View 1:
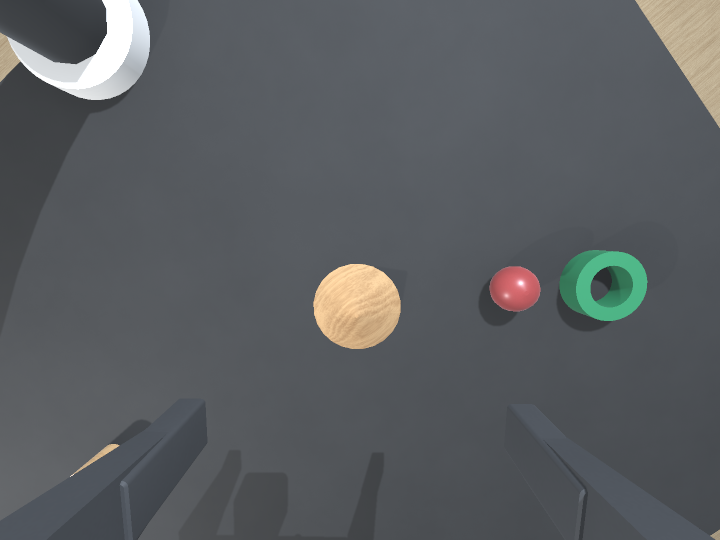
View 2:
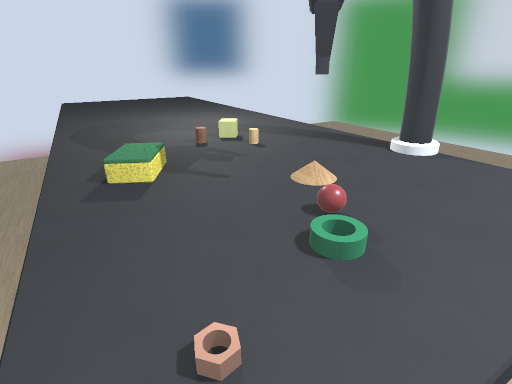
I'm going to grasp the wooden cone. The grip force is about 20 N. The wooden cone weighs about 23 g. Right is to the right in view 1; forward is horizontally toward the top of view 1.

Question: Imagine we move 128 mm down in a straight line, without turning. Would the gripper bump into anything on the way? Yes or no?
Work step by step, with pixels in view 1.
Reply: Path of the gripper's tip: (355, 423) to (359, 314)
Height above the table: 152 mm to 24 mm
Nothing is in the way.
Answer: No
